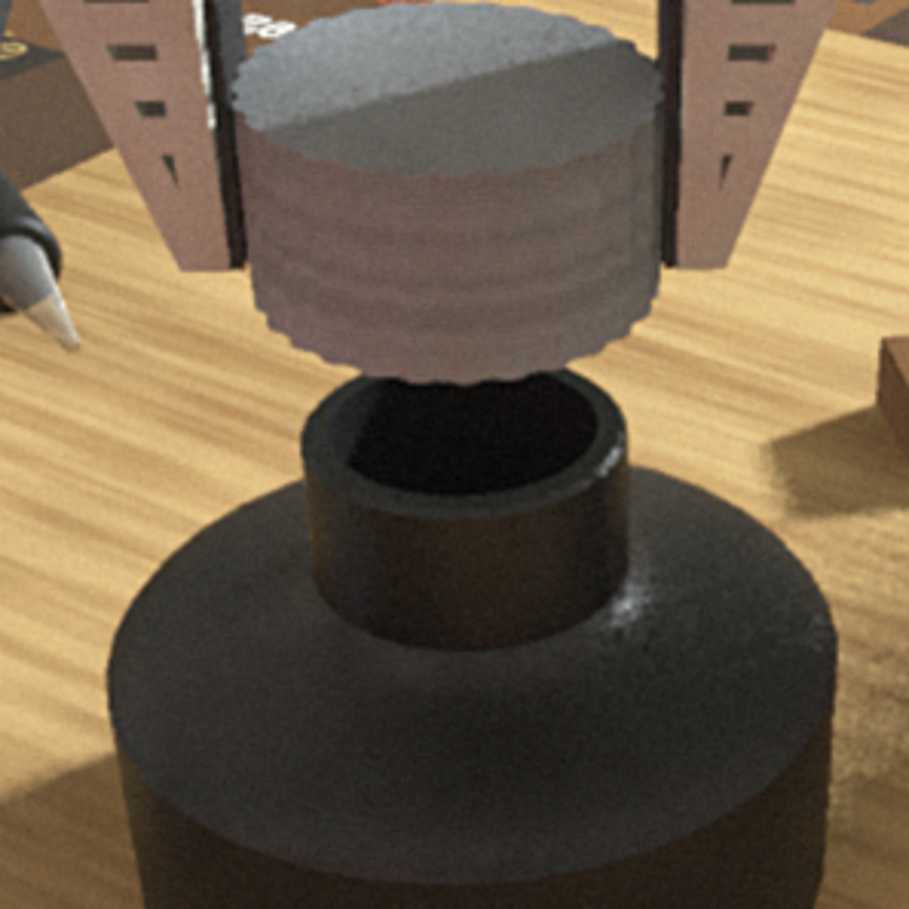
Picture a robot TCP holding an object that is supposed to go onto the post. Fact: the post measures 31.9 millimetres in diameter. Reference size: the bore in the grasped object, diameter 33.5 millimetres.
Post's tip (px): (464, 425)
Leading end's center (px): (457, 278)
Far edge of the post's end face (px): (460, 351)
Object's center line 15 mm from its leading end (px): (451, 127)
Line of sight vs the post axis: 60 degrees
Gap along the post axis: 15.7 mm
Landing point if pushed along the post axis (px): (465, 425)

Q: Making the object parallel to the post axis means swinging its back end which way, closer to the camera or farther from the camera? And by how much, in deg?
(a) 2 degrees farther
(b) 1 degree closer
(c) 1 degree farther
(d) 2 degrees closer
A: a

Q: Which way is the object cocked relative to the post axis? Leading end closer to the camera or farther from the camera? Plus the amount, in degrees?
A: Farther, 2 degrees
